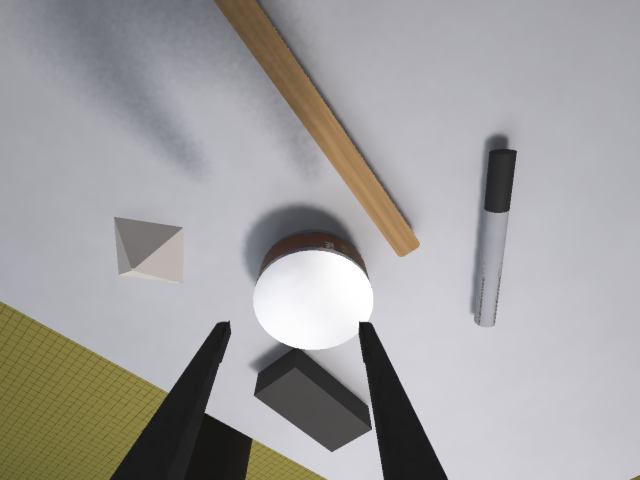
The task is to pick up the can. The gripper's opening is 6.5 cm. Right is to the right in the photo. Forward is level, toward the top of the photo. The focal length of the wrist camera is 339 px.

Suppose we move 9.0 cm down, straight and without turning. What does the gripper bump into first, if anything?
The can

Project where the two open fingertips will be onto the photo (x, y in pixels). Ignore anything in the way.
[257, 247] and [344, 247]

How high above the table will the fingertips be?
0.6 cm

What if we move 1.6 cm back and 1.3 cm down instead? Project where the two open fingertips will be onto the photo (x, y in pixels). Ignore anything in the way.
[238, 334] and [354, 334]

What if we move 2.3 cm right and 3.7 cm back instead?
[280, 379] and [397, 378]

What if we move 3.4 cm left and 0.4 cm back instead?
[164, 333] and [292, 333]

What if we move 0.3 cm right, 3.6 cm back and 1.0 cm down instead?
[246, 364] and [358, 363]
